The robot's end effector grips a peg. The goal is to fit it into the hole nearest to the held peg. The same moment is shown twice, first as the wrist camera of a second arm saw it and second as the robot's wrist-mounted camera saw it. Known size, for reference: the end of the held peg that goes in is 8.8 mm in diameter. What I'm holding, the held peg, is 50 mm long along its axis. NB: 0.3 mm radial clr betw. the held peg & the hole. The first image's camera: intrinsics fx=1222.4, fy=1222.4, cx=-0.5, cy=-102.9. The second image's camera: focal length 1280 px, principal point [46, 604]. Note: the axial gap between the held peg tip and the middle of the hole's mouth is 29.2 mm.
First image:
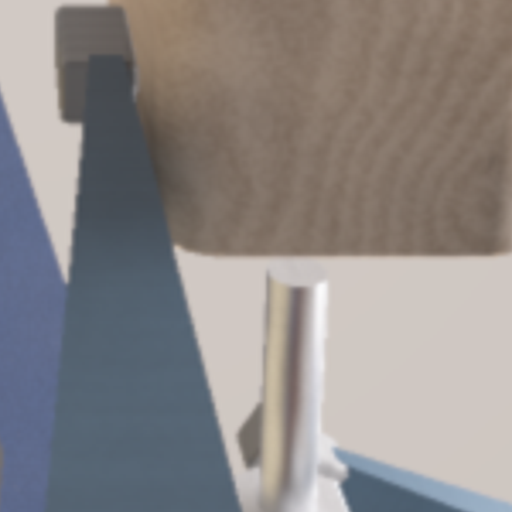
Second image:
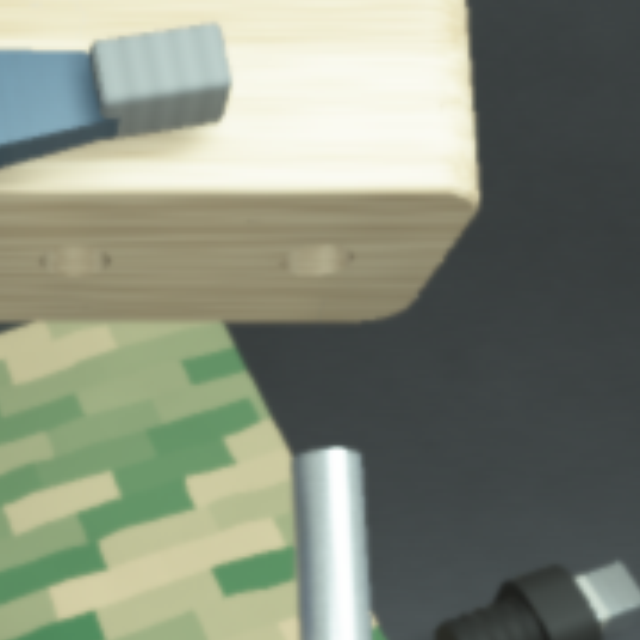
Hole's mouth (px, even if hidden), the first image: [263, 79]
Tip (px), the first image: [297, 271]
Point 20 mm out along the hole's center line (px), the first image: [257, 208]
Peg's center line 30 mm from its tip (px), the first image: [288, 450]
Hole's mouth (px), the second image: [317, 260]
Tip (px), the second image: [325, 460]
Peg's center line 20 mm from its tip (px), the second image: [334, 618]
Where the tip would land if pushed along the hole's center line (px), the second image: [315, 240]
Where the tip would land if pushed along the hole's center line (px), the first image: [308, 82]

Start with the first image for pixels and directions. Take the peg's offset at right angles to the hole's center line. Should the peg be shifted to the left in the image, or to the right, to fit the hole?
It should be shifted to the left.

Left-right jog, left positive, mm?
6.2 mm

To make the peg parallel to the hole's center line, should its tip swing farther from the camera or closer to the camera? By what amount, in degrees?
Farther, 1°

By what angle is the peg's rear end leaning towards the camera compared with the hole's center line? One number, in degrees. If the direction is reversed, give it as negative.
-1

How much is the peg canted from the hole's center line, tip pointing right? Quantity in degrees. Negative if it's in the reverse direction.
-1
